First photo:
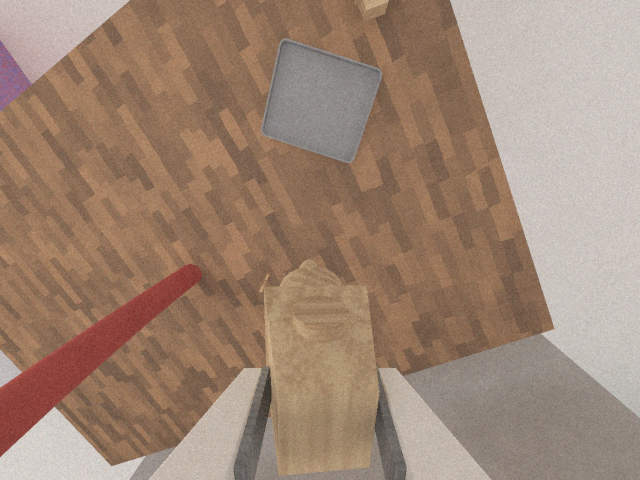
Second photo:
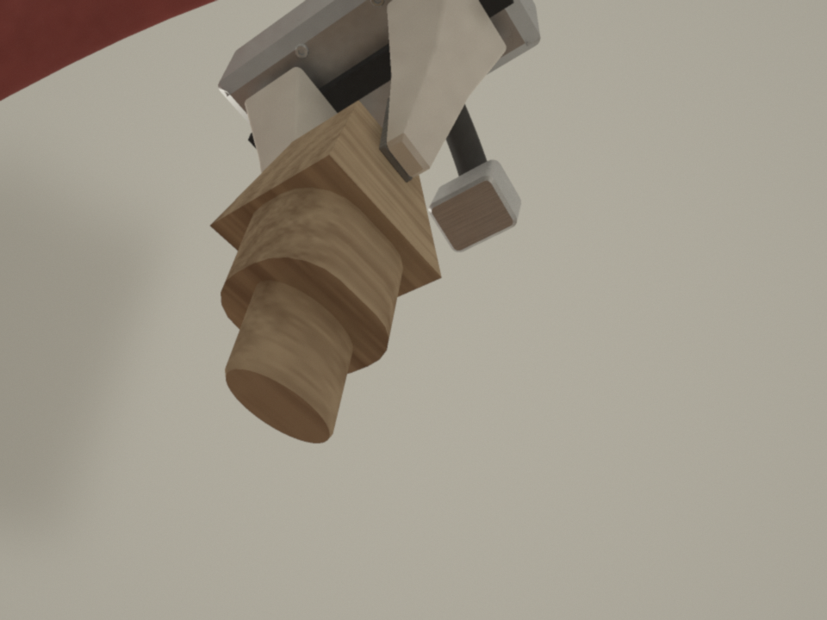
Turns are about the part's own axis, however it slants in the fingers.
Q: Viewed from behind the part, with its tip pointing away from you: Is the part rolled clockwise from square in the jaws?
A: yes

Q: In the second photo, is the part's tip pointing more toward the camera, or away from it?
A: toward

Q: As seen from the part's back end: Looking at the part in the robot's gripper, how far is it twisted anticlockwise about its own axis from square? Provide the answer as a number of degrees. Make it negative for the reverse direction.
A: -2

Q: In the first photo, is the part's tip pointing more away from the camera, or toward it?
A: away
